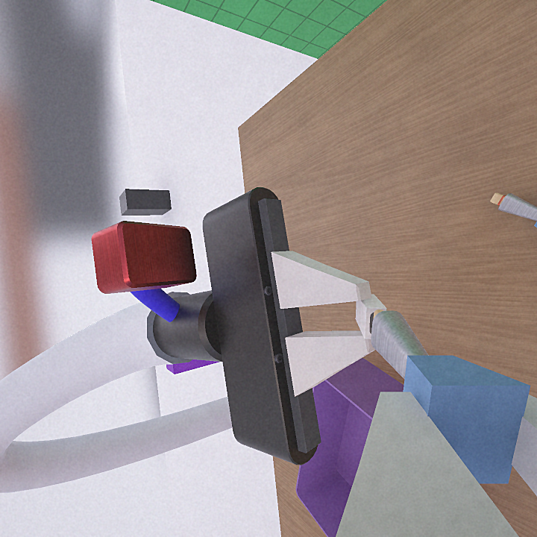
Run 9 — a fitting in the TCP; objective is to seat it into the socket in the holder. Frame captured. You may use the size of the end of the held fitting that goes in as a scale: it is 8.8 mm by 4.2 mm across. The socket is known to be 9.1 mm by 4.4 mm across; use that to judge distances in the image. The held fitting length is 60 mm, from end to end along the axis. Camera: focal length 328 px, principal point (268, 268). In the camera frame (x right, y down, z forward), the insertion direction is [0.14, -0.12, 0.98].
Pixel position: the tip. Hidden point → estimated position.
(378, 319)
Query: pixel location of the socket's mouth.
(375, 323)
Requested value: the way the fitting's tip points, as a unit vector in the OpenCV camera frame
[0.00, -0.25, 0.97]
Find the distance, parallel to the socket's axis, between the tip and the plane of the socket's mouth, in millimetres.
0.8 mm
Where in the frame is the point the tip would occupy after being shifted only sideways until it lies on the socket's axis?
(376, 324)
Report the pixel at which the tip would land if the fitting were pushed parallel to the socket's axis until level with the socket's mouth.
(377, 319)
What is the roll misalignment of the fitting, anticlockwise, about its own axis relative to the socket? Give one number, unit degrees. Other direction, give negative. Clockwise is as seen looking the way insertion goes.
0
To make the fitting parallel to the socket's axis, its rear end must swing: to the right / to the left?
left
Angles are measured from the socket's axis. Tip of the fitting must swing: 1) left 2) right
2
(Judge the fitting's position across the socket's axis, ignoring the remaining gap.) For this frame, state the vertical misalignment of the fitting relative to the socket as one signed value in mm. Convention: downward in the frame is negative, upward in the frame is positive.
+1.8 mm
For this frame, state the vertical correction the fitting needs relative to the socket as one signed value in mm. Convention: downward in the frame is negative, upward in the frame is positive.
-1.8 mm
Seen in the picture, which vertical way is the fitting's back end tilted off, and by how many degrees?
Down, 8°
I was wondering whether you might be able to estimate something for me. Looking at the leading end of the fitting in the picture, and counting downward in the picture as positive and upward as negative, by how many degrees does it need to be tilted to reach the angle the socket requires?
+8°
